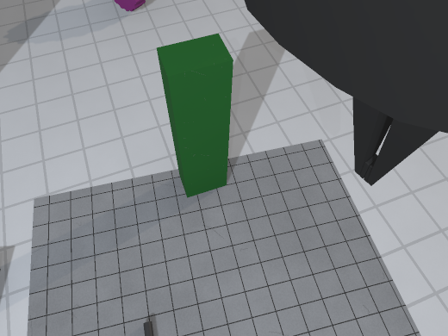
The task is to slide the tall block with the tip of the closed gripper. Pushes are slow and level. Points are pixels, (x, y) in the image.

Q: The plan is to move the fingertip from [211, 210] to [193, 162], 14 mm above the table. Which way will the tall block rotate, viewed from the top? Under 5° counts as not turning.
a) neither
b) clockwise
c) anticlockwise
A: b
